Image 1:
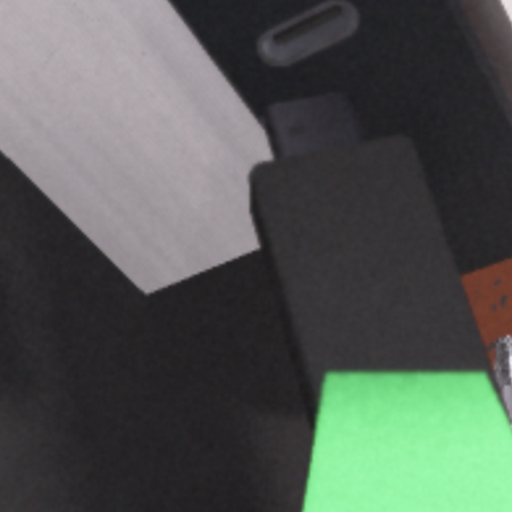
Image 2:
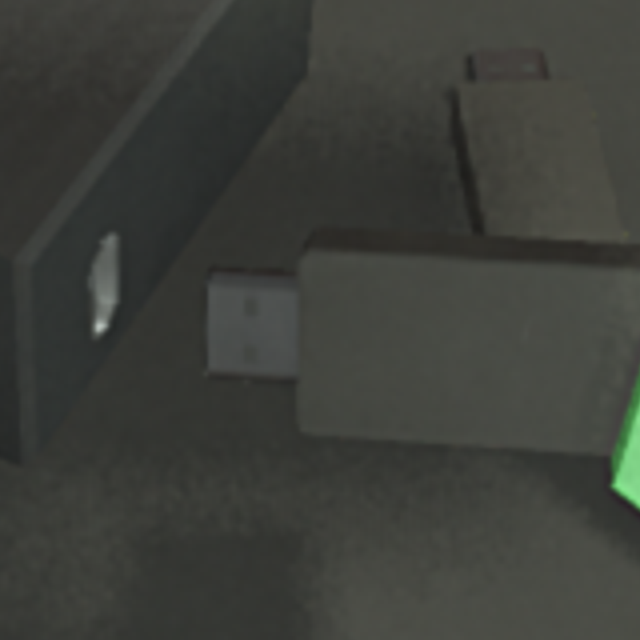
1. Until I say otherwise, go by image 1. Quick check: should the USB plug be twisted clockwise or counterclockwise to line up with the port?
counterclockwise
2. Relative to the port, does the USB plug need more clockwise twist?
No.
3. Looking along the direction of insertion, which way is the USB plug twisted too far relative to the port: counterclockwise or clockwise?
clockwise
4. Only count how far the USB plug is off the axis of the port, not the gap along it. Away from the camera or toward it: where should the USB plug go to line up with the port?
Toward it
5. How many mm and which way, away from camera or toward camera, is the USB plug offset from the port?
1 mm away from the camera.
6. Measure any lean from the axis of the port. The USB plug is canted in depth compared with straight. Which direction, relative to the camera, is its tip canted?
Toward the camera
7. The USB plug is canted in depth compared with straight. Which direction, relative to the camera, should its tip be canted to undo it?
Away from the camera
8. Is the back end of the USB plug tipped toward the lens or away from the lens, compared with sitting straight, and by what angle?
Away from the lens, 12°
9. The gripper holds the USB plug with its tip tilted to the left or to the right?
The tip is tilted to the left.
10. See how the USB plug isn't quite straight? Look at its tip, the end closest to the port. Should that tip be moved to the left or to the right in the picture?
Right
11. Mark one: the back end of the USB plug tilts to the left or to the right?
right
